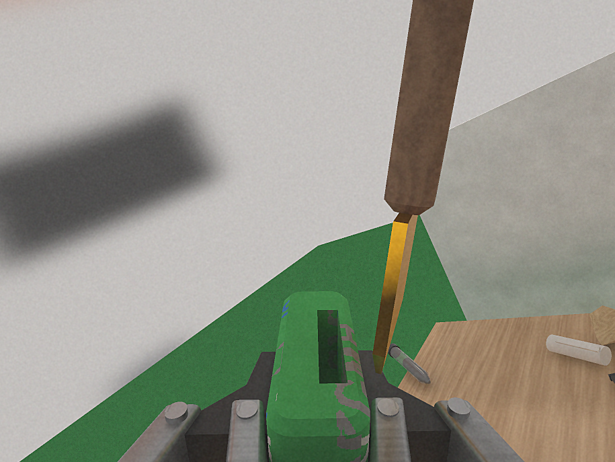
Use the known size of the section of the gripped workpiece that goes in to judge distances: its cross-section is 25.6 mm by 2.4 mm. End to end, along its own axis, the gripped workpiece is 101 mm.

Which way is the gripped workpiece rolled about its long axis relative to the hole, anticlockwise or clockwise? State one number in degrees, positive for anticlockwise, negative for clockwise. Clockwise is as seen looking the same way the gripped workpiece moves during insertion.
-21
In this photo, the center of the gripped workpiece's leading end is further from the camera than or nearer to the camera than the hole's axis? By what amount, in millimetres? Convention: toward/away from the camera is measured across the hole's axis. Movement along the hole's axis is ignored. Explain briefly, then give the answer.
Tip at (384, 353), hole at (330, 340)
Gap along the axis ≈ 1.2 mm
Pushed straight in, it lands at (384, 357)
Its miss has a component of 13.1 px nearer to the camera
Scale that way ≈ 2.63 px/mm
Offset = 13.1 / 2.63 = 5.0 mm
Answer: Nearer, 5.0 mm
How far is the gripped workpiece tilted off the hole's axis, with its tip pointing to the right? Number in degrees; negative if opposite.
-5
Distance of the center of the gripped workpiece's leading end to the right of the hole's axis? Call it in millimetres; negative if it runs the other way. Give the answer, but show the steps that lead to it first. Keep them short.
Tip at (384, 353), hole at (330, 340)
Gap along the axis ≈ 1.2 mm
Pushed straight in, it lands at (384, 357)
Its miss has a component of 54.8 px to the right
Scale that way ≈ 4.29 px/mm
Offset = 54.8 / 4.29 = 12.8 mm
Answer: 12.8
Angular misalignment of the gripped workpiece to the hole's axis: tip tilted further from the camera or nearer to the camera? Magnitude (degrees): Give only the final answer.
Nearer, 1°
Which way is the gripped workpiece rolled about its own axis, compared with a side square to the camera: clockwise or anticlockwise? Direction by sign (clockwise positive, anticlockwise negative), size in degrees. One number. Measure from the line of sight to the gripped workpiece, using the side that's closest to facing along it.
4
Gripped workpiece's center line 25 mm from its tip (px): (402, 249)
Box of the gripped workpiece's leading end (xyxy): [375, 335, 392, 374]
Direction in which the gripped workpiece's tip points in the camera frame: [-0.08, 0.95, 0.31]
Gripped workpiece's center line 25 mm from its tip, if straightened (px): (390, 248)
